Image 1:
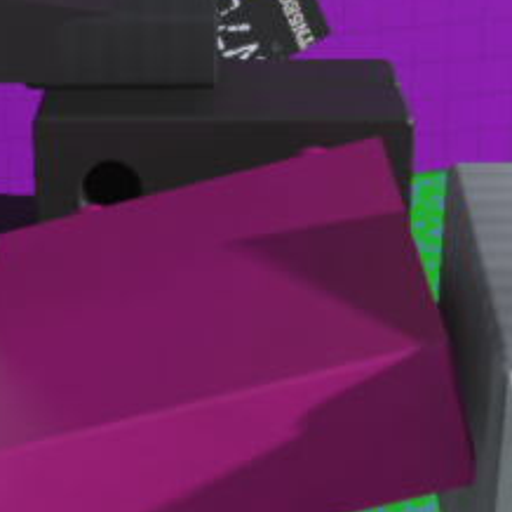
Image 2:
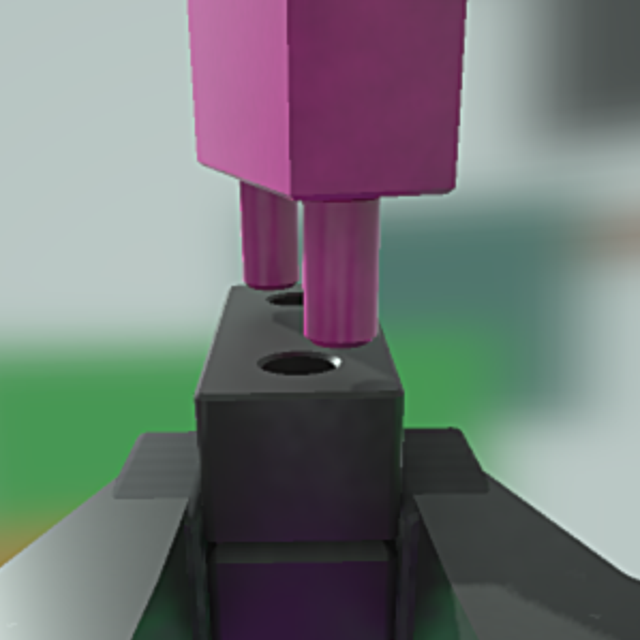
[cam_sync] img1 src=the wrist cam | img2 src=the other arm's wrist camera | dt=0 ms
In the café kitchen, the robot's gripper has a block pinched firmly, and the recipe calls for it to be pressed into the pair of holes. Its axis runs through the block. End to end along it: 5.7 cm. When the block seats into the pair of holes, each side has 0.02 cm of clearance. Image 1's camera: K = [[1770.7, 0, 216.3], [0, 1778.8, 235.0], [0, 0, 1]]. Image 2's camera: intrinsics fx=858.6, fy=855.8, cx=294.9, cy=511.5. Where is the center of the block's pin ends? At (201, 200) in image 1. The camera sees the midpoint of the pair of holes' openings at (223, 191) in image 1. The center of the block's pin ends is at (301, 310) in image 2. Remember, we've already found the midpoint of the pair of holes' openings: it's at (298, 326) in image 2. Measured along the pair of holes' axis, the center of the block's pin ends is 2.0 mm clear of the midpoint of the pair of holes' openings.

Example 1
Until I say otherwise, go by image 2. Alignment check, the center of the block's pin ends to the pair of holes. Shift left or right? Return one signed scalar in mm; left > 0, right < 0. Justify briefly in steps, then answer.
Leading end at (301, 310), pair of holes at (298, 326)
Gap along the axis ≈ 2.0 mm
Pushed straight in, it lands at (301, 332)
Its miss has a component of 3.5 px right
Scale that way ≈ 11.26 px/mm
Offset = 3.5 / 11.26 = 0.3 mm
Answer: 0.3
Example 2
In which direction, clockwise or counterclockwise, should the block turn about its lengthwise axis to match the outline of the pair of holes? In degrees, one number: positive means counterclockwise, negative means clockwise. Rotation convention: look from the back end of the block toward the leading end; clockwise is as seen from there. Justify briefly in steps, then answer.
Across its leading end, its midline runs from (271, 312) to (330, 308)
Matched to the pair of holes, that would run from (271, 310) to (331, 309)
So it's rolled about 15° counterclockwise
Answer: -15
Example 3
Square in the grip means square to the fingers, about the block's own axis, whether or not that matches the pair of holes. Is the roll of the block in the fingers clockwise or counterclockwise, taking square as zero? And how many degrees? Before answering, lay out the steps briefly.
Across its leading end, its midline runs from (271, 312) to (330, 308)
Square in the fingers, that would run from (271, 310) to (331, 309)
So it's rolled about 15° counterclockwise
Answer: 15° counterclockwise
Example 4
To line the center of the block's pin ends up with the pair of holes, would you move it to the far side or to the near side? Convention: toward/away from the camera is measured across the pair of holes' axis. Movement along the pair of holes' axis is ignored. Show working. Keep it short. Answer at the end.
Image 2: leading end at (301, 310), pair of holes at (298, 326)
Image 1: leading end at (201, 200), pair of holes at (223, 191)
Let g be the gap along the axis, d the offset away from image 2's camera, and s the offset to the right in image 2
s ≈ 0.3 mm
In image 2 it looks 1.4 mm out along the axis: 0.97 g + 0.25 d = 1.4
In image 1 it looks -2.1 mm across the axis (right is positive): 1.0 d - 0.01 s = -2.1
Solving: g = 2.0 mm, d = -2.1 mm
Answer: far side
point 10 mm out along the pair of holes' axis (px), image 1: (223, 226)
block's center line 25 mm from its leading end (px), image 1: (203, 298)
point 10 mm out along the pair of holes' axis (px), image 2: (296, 210)
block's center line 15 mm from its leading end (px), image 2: (298, 120)
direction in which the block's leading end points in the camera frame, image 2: [0.02, 0.90, 0.44]
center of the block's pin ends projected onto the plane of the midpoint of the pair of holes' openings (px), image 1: (201, 194)
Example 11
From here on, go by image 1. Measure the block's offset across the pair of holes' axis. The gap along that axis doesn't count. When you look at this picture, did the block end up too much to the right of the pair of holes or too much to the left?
left
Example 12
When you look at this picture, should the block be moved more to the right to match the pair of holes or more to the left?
right
